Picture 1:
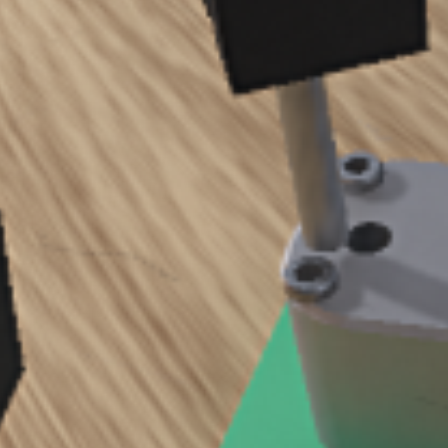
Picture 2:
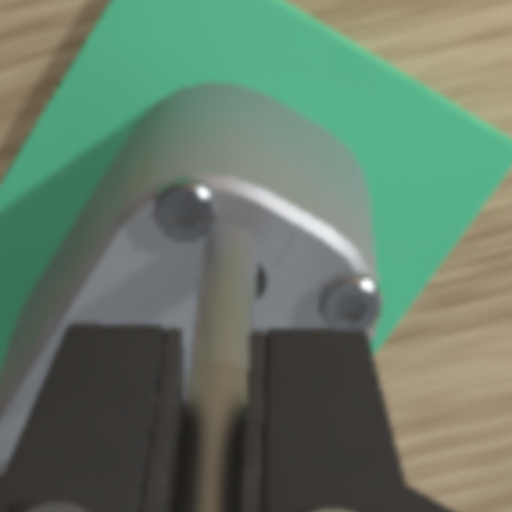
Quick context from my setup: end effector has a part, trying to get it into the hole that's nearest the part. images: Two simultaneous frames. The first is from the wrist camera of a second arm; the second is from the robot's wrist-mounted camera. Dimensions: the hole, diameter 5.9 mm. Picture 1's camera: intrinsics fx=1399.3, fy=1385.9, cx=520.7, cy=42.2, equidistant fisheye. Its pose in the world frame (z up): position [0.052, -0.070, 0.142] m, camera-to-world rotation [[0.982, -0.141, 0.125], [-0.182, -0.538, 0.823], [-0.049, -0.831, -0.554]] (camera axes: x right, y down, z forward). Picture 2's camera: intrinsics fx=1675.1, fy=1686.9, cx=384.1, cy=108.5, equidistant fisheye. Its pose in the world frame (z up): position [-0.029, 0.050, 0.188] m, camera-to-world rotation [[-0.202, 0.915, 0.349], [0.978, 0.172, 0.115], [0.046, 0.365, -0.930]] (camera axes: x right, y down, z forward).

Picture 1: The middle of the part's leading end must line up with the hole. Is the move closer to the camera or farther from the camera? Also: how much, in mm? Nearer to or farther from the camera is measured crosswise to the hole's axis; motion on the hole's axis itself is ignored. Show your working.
Picture 1: leading end at [327, 241], hole at [368, 237]
Picture 2: leading end at [230, 245], hole at [239, 281]
Let g be the gap along the axis, d the offset away from picture 1's camera, and s the offset to the right in picture 1
s ≈ -4.9 mm
In picture 1 it looks 0.3 mm out along the axis: 0.75 g + 0.66 d + 0.01 s = 0.3
In picture 2 it looks -1.1 mm across the axis (right is positive): 1.0 d - 0.08 s = -1.1
Solving: g = 1.8 mm, d = -1.5 mm
Final answer: farther, 1.5 mm
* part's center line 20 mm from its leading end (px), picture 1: [303, 107]
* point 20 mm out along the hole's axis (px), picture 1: [347, 106]
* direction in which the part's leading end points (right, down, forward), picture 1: [0.05, 0.83, 0.55]
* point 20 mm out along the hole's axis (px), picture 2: [232, 378]
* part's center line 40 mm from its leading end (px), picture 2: [213, 461]
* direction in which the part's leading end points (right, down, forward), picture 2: [-0.05, -0.37, 0.93]
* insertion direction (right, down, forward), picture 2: [-0.05, -0.37, 0.93]
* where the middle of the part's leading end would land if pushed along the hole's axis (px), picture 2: [231, 237]
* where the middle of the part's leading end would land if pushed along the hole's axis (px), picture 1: [329, 252]
